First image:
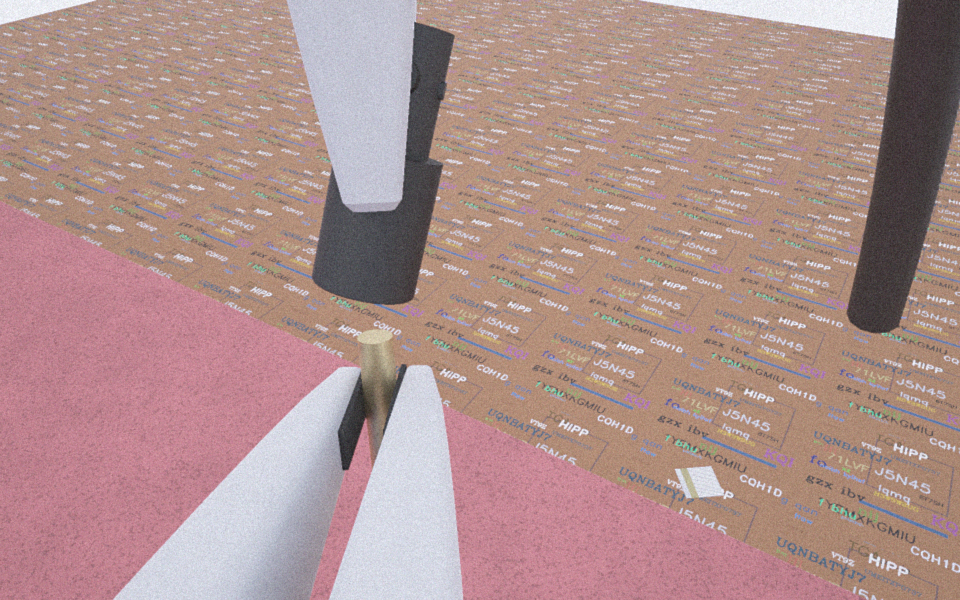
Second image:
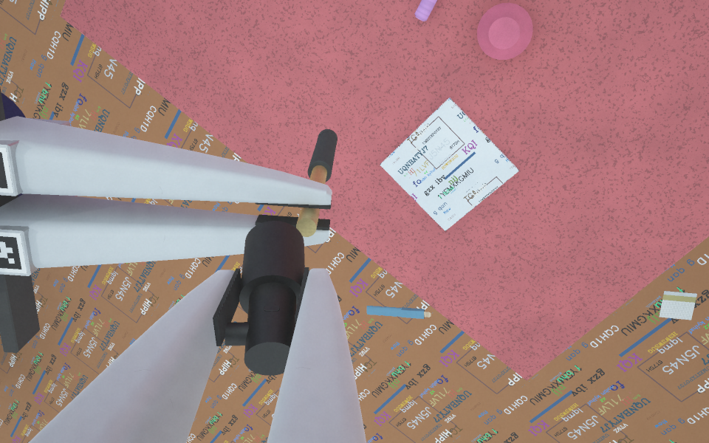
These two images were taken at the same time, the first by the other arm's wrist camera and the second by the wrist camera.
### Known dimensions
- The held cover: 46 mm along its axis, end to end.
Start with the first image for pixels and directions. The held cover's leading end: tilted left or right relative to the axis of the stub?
left
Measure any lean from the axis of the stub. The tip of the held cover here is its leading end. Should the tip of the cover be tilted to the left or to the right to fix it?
The tip should be tilted to the right.
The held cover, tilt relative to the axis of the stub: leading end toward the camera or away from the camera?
toward
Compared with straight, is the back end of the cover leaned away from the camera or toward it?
Away from the camera
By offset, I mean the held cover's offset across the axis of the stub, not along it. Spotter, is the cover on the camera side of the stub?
Yes
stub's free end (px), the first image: (374,336)
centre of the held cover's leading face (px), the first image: (363,287)
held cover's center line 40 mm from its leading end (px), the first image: (408,62)
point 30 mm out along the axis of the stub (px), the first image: (359,188)
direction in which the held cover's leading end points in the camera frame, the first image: [-0.23, 0.94, 0.25]
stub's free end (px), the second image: (306,227)
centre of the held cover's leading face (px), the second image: (274,243)
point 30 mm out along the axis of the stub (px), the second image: (296,266)
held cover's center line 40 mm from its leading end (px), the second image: (271,341)
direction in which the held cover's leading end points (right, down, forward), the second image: [-0.10, -0.61, 0.79]
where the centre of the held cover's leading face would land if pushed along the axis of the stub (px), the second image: (280,227)
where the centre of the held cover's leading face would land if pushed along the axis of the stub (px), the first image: (370,355)
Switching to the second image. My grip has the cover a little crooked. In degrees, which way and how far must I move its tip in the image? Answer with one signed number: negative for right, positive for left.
-10°
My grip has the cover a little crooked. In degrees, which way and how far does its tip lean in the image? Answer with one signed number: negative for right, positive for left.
10°
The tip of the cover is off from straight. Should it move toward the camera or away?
away
